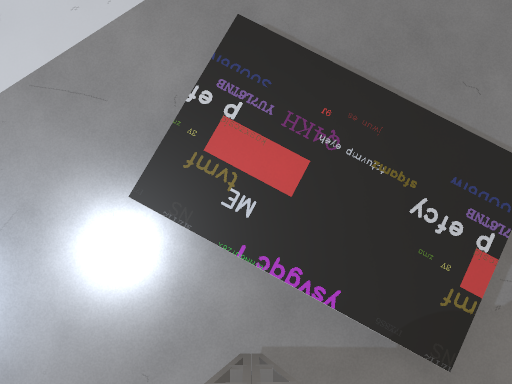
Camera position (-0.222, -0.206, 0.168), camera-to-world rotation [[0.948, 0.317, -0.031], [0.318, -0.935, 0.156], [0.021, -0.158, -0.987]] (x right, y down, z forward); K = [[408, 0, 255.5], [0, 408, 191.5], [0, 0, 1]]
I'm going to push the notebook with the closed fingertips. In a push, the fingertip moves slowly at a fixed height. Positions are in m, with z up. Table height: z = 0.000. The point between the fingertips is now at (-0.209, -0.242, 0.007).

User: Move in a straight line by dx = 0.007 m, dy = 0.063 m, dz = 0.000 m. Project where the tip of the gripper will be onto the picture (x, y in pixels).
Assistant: (318, 209)

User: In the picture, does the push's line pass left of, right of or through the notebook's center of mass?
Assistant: Through it

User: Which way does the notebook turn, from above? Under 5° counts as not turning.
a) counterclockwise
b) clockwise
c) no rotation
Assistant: c

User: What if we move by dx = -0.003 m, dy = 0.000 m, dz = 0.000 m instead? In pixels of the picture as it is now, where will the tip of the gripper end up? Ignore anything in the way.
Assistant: (242, 357)
